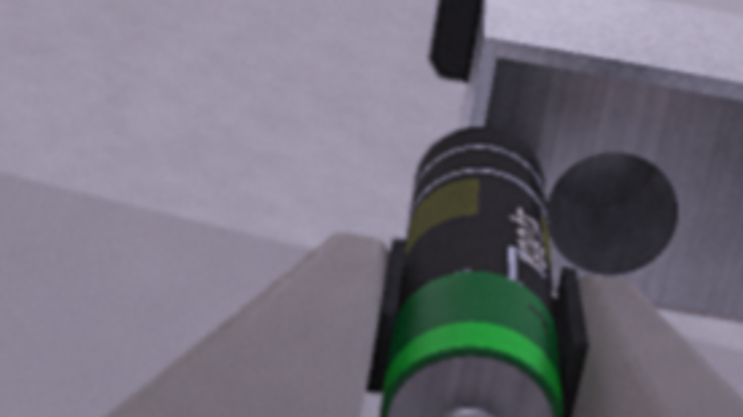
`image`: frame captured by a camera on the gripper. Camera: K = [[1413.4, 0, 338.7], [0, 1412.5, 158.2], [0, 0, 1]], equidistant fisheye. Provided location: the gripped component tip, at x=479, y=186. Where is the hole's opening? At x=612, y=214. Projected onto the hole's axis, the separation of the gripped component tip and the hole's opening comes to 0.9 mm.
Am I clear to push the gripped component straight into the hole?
Not yet. Move the gripped component 14.3 mm to the right and 5.0 mm further from the camera. Then slide it straight in.
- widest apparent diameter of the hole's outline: 134 px
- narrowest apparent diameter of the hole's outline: 122 px
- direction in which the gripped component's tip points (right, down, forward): [0.10, -0.36, 0.93]
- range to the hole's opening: 15.7 cm
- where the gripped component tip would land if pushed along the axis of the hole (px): x=479, y=183
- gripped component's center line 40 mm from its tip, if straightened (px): x=473, y=366
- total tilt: 0.0°
